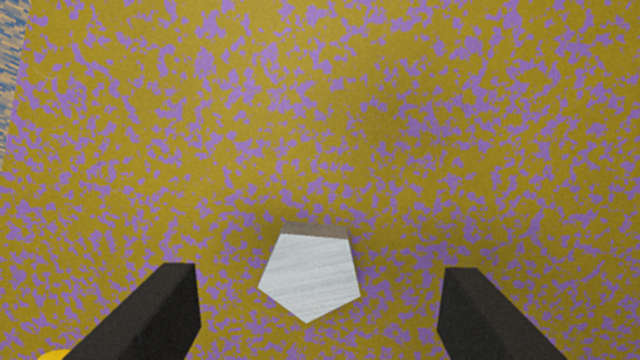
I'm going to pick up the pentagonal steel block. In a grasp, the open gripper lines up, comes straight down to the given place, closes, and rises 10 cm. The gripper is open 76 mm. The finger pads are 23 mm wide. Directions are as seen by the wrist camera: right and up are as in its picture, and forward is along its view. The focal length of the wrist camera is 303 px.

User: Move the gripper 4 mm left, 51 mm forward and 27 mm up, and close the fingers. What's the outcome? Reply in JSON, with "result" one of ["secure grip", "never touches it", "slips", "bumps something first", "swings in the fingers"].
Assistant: {"result": "never touches it"}

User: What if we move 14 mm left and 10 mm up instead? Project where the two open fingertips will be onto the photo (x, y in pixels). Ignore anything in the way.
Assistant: [153, 264] and [395, 268]

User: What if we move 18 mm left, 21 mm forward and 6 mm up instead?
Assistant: [173, 258] and [371, 261]

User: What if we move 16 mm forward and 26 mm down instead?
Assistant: [216, 348] and [423, 352]
